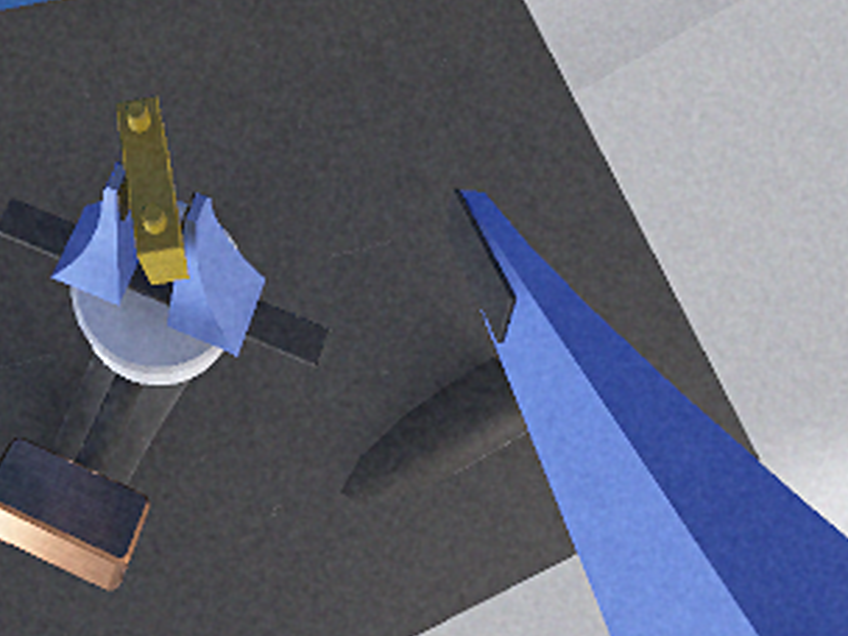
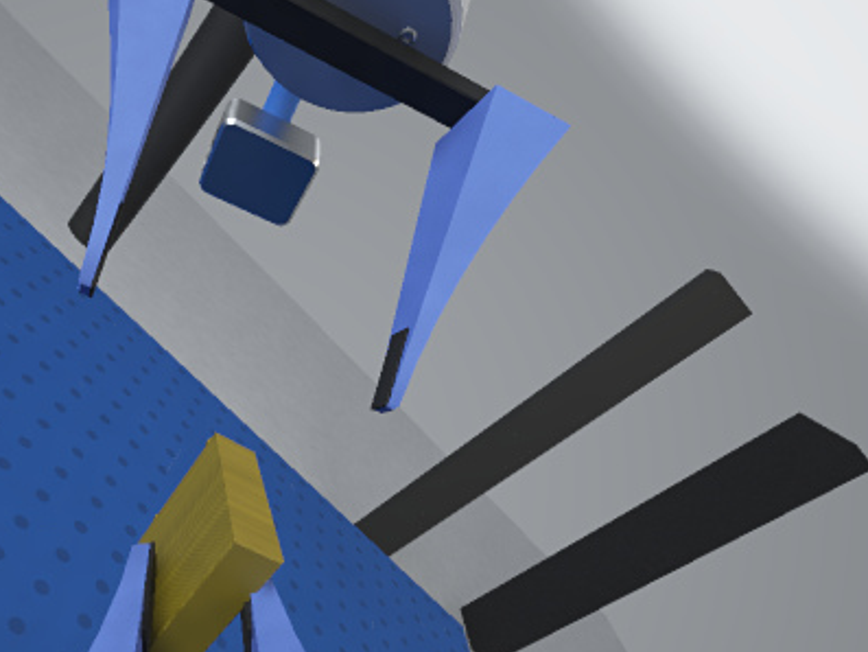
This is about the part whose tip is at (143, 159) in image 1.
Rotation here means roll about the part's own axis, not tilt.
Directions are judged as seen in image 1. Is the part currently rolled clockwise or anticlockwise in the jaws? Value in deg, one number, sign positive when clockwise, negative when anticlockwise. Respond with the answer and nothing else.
-32
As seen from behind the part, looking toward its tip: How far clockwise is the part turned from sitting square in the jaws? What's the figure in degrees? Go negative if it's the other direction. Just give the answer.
32
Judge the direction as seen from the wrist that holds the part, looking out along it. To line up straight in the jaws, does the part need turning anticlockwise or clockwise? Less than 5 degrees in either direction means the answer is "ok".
anticlockwise
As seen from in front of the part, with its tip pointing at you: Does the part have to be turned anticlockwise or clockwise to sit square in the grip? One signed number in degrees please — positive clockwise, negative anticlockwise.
32
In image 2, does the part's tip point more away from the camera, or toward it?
away
